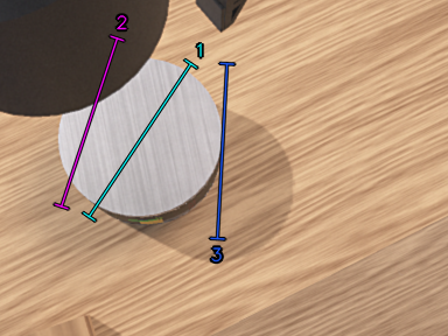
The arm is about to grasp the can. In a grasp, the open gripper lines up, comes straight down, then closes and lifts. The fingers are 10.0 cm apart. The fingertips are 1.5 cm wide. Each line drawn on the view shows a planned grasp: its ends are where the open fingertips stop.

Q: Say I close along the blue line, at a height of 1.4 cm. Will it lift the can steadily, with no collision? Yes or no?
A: No
